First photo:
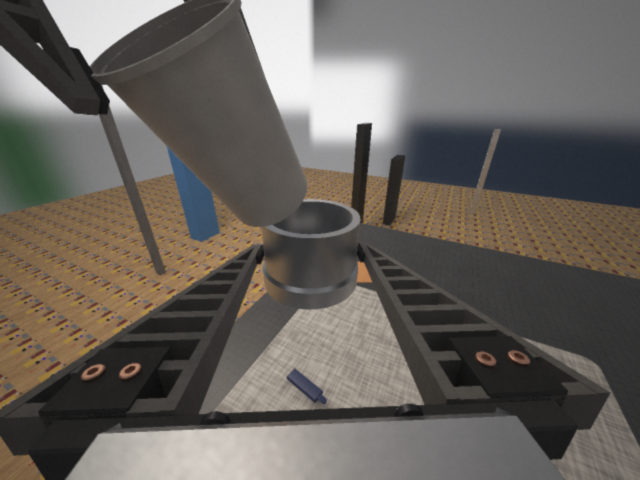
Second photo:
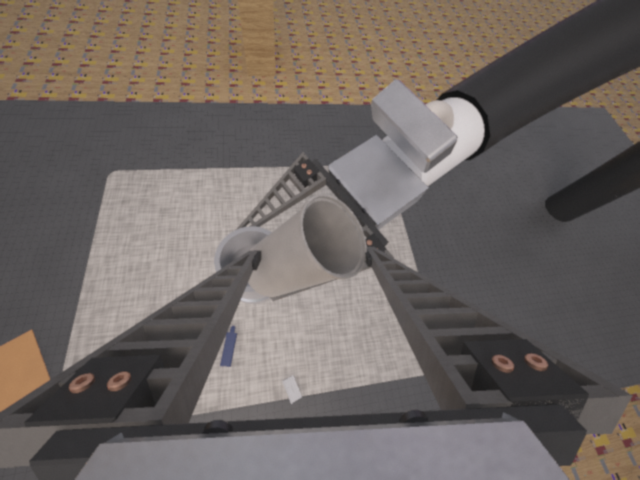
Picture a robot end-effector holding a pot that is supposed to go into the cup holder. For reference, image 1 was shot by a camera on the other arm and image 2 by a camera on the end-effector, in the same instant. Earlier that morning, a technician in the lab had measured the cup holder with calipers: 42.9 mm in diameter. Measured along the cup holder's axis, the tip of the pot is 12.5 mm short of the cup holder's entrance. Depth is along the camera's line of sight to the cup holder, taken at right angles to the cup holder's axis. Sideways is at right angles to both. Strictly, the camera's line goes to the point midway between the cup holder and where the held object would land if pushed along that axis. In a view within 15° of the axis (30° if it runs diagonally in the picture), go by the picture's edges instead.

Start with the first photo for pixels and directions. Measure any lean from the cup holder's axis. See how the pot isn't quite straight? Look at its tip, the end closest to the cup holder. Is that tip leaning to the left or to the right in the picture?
Right
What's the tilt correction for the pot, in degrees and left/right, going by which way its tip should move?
20° left
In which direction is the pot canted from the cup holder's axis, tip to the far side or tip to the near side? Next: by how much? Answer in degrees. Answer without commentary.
27 degrees to the far side
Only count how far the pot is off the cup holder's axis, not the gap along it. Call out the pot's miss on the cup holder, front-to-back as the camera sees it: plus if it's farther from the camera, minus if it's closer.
-4 mm
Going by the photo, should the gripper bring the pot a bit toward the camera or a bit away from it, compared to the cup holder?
A bit away from the camera, 4 mm.
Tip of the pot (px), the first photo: (270, 194)
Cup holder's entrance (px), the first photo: (310, 215)
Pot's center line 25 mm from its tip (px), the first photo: (242, 151)
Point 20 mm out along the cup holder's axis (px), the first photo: (310, 176)
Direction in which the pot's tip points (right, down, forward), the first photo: [0.28, 0.53, 0.80]
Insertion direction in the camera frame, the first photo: [-0.02, 0.88, 0.47]
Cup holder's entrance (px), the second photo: (250, 257)
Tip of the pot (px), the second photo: (269, 269)
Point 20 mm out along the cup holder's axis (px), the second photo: (246, 246)
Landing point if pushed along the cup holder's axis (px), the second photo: (270, 274)
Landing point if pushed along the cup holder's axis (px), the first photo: (272, 219)
